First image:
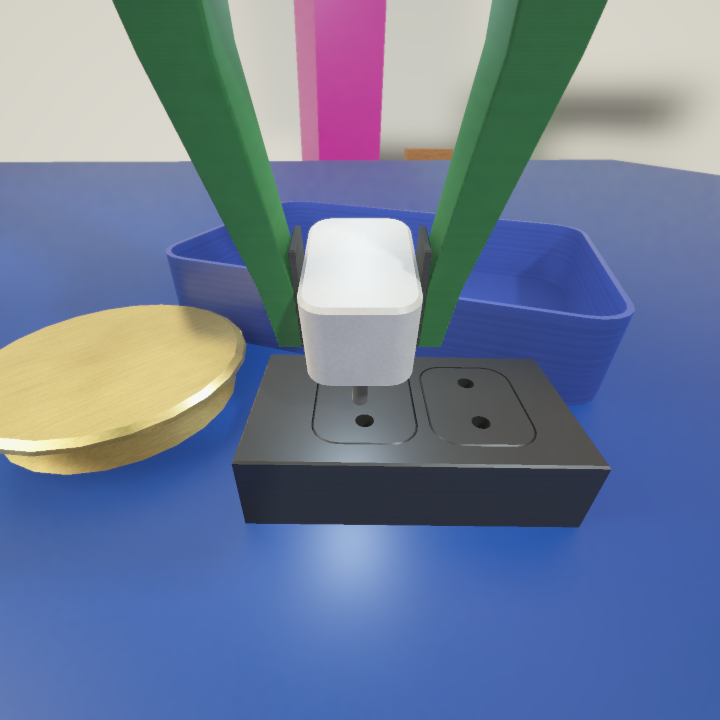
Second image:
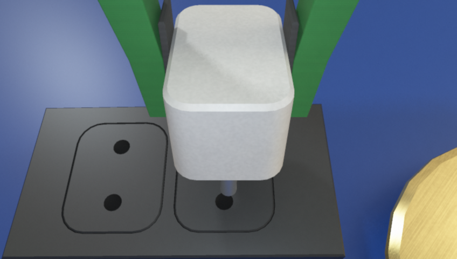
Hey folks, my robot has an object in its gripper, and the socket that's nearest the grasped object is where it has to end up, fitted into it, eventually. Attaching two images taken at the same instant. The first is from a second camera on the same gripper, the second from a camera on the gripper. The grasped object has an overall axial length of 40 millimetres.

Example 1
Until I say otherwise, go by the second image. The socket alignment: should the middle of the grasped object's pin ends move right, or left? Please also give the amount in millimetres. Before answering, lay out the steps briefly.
Leading end at x=228, y=163, socket at x=224, y=172
Gap along the axis ≈ 8.6 mm
Pushed straight in, it lands at x=229, y=175
Its miss has a component of 4.6 px right
Scale that way ≈ 3.19 px/mm
Offset = 4.6 / 3.19 = 1.4 mm
Answer: left, 1.4 mm
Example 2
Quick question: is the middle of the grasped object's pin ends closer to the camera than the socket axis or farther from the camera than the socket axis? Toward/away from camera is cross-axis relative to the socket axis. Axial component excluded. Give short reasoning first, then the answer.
The second image: leading end at x=228, y=163, socket at x=224, y=172
The first image: leading end at x=359, y=375, socket at x=364, y=399
Let g be the gap along the axis, d the offset away from the second image's camera, and s the offset to the right in the second image
s ≈ 1.4 mm
In the second image it looks 2.5 mm out along the axis: 0.41 g + 0.91 d - 0.01 s = 2.5
In the first image it looks 7.3 mm out along the axis: 0.78 g - 0.63 d - 0.06 s = 7.3
Solving: g = 8.6 mm, d = -1.1 mm
Answer: closer
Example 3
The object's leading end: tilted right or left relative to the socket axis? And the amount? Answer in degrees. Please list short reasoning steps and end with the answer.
Leading end at x=228, y=163
30 mm back along its center line: x=228, y=83
If it were straight, that would be at x=225, y=105
The difference has a component of 4.8 px right
At about 4.35 px/mm, that's 4.8 / 4.35 = 1.1 mm
Its top leans asin(1.1 / 30) = 2° that way, so its leading end points left
Answer: left, 2°
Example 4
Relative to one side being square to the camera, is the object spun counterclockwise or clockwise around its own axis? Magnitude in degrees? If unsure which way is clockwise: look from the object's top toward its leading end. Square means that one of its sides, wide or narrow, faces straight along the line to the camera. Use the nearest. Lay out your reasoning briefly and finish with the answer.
Across its leading end, its midline runs from x=221, y=163 to x=235, y=163
Square to the camera, that would run from x=221, y=163 to x=235, y=163
So it's rolled about 0°
Answer: 0°
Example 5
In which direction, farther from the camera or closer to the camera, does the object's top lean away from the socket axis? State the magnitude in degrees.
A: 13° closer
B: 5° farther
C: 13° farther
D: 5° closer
C
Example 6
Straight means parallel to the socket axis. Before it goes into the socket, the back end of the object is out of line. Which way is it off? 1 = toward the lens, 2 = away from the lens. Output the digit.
2
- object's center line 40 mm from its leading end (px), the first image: x=359, y=256
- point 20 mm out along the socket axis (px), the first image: x=366, y=344
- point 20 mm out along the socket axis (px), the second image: x=221, y=141
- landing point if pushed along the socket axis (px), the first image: x=359, y=397
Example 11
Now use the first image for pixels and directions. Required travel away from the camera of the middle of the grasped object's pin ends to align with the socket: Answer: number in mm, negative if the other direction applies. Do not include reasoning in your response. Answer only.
-1.0
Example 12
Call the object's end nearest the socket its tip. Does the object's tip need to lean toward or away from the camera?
It needs to lean toward the camera.
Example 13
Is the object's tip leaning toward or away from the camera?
It's leaning away from the camera.
